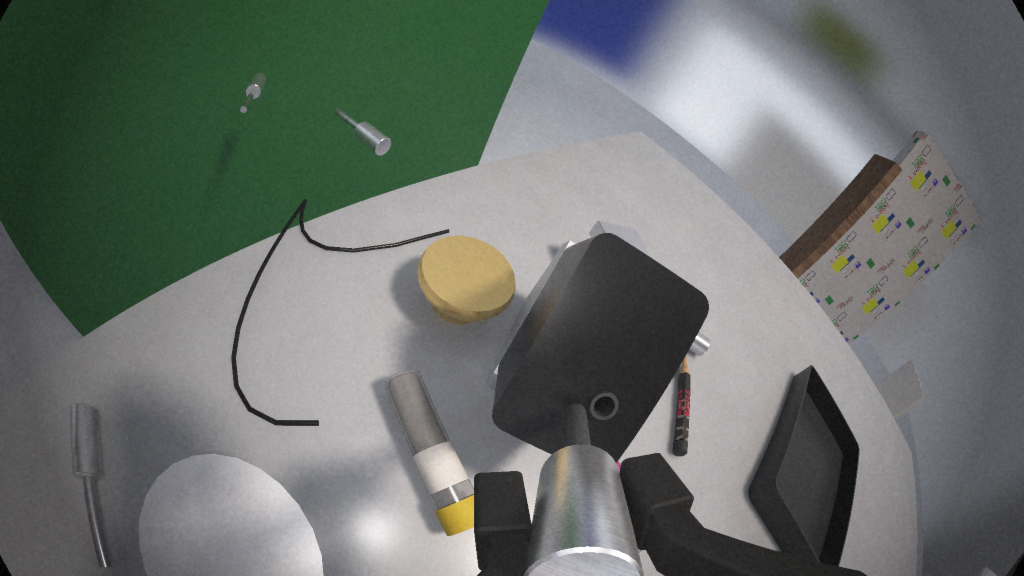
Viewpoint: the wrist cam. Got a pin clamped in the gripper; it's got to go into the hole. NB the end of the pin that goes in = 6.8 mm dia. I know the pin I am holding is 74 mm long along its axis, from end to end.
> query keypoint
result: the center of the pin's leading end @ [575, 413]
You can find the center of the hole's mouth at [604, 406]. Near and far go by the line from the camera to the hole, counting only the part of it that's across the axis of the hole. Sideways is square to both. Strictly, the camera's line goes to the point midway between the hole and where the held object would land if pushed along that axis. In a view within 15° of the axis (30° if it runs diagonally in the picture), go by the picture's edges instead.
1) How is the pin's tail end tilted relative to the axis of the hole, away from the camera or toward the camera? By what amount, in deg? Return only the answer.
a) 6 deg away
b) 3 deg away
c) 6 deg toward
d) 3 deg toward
c
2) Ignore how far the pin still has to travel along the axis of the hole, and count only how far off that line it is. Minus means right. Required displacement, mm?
-9.3 mm
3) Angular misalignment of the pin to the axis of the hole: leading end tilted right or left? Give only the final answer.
right
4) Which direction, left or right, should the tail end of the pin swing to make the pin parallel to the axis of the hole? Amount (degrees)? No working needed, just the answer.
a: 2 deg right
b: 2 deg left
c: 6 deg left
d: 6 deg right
d
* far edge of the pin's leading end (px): [580, 421]
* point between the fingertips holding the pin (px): [571, 488]
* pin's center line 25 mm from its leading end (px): [577, 446]
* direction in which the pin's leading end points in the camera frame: [0.15, -0.01, 0.99]
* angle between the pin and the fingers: 16 deg
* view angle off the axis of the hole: 26 deg
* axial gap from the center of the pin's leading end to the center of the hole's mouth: 3.8 mm
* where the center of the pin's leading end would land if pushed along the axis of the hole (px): [573, 409]
